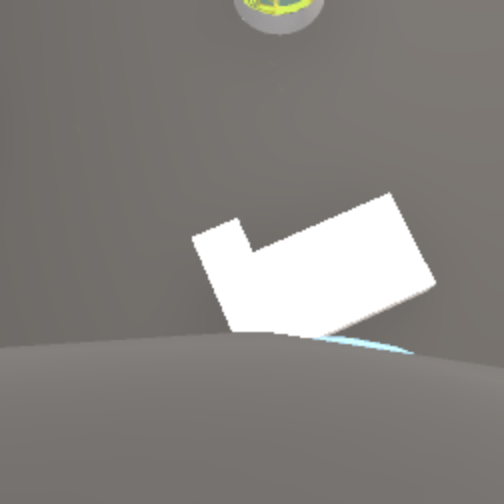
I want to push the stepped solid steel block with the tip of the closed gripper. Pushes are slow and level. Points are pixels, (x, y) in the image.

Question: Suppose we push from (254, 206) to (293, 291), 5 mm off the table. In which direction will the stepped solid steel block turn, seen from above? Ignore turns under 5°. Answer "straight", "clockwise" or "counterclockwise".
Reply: straight
